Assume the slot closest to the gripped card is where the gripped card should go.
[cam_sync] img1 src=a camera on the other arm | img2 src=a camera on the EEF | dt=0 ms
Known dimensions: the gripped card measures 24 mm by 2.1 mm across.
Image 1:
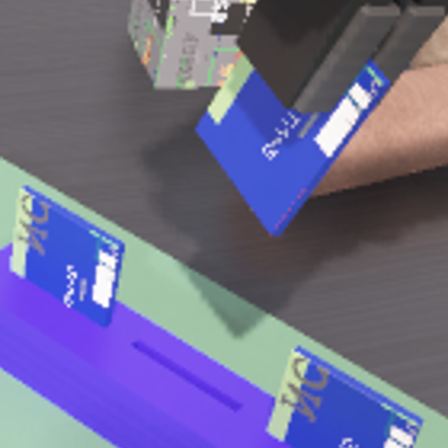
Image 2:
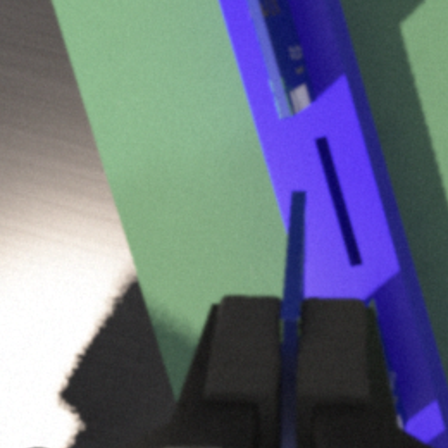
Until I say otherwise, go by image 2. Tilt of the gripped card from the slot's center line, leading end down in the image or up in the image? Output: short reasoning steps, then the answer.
Leading end at [298, 264]
30 mm back along its center line: [289, 395]
If it were straight, that would be at [244, 336]
The difference has a component of 60.0 px down in the image
At about 8.12 px/mm, that's 60.0 / 8.12 = 7.4 mm
Its tail end leans asin(7.4 / 30) = 14° that way, so its leading end points up in the image
So: up
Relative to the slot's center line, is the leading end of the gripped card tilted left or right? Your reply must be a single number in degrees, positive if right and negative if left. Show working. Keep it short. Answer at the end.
Leading end at [298, 264]
30 mm back along its center line: [289, 395]
If it were straight, that would be at [244, 336]
The difference has a component of 42.1 px right
At about 8.33 px/mm, that's 42.1 / 8.33 = 5.1 mm
Its tail end leans asin(5.1 / 30) = 10° that way, so its leading end points left
So: -10
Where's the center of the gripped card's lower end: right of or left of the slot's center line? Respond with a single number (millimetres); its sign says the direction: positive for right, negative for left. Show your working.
Leading end at [298, 264], slot at [338, 201]
Gap along the axis ≈ 42.2 mm
Pushed straight in, it lands at [346, 199]
Its miss has a component of 8.2 px right
Scale that way ≈ 5.52 px/mm
Offset = 8.2 / 5.52 = 1.5 mm
So: 1.5
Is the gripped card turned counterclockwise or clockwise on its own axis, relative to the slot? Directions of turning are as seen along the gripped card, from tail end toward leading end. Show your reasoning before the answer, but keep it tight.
Across its leading end, its midline runs from [290, 264] to [305, 265]
Matched to the slot, that would run from [291, 266] to [305, 262]
So it's rolled about 19° clockwise
So: clockwise
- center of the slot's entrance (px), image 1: [186, 374]
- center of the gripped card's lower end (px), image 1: [236, 181]
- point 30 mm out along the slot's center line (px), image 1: [217, 245]
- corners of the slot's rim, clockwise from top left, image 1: [130, 345], [138, 339], [243, 405], [236, 412]
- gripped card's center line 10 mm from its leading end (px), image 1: [266, 136]
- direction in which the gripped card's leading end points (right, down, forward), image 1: [-0.38, 0.63, 0.68]
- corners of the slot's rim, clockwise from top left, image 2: [313, 138], [326, 135], [363, 264], [350, 267]
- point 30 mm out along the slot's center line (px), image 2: [305, 245]
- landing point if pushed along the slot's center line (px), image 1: [190, 370]
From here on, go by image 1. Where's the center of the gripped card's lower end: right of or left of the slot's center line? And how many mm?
0.6 mm right
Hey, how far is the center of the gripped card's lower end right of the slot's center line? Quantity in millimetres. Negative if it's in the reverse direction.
0.6
